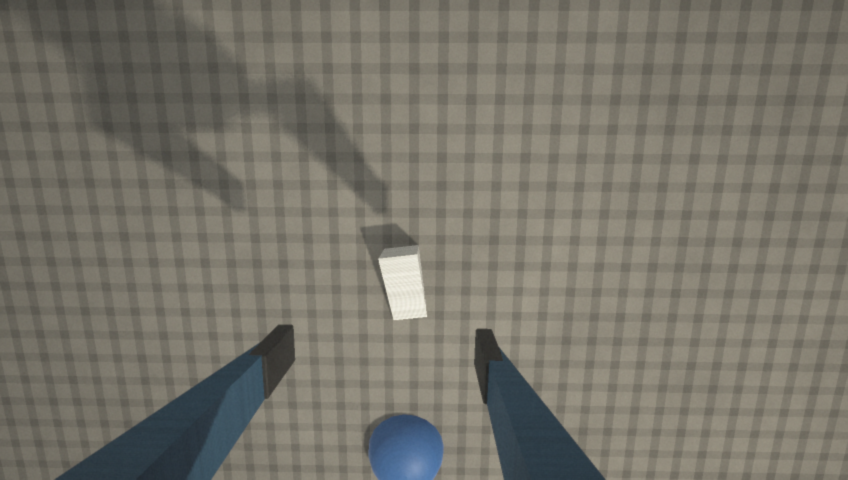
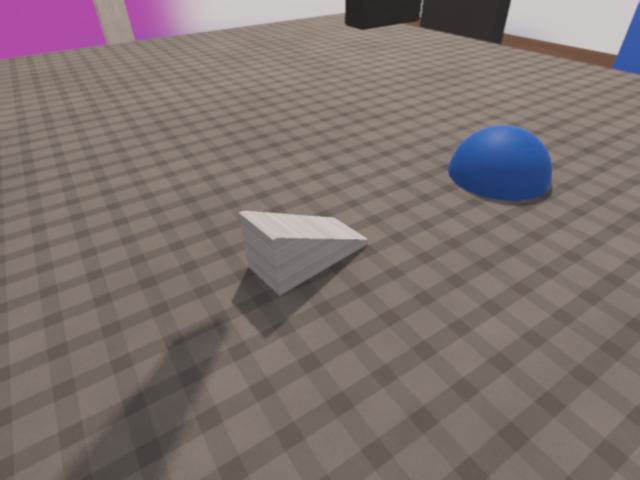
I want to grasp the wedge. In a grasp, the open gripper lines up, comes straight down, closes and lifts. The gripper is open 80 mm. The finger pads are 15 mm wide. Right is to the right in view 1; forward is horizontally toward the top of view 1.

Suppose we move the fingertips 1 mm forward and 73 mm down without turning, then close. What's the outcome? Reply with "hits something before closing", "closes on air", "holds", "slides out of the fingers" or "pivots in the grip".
closes on air

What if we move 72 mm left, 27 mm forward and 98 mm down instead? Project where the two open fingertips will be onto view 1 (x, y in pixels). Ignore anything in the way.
(240, 241) and (355, 243)

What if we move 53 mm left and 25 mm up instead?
(131, 371) and (341, 376)

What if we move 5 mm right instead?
(306, 342) and (486, 346)

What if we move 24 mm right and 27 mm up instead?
(333, 375) and (548, 380)
